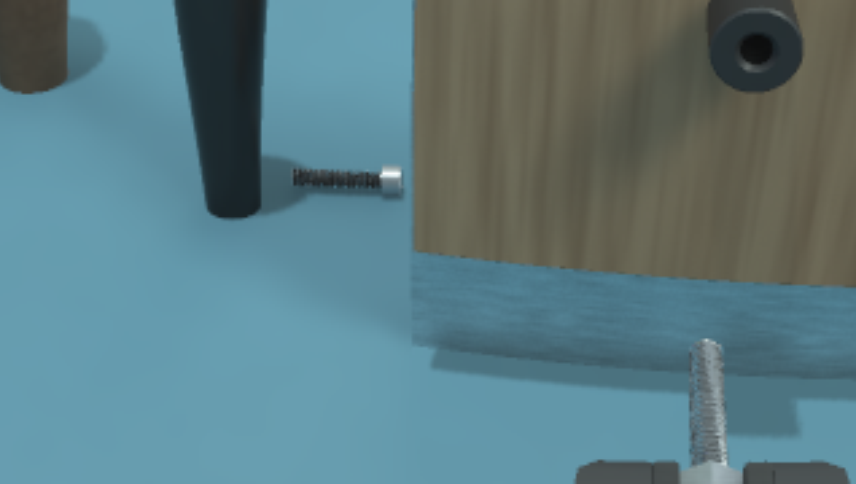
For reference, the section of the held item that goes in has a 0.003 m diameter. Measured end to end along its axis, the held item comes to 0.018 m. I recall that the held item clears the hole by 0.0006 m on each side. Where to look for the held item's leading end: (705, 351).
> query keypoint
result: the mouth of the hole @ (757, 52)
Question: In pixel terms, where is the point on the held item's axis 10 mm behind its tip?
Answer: (708, 432)

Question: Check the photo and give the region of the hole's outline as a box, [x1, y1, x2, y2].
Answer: [740, 37, 773, 67]

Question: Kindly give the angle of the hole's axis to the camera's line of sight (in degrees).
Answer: 26°

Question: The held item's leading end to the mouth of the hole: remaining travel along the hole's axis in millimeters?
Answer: 52.6 mm

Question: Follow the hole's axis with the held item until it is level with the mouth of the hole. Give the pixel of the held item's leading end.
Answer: (692, 83)

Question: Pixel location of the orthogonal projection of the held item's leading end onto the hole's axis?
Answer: (802, 311)

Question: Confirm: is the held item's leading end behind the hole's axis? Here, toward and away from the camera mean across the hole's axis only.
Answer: Yes

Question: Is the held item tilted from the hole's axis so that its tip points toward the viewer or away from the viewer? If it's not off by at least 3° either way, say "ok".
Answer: ok
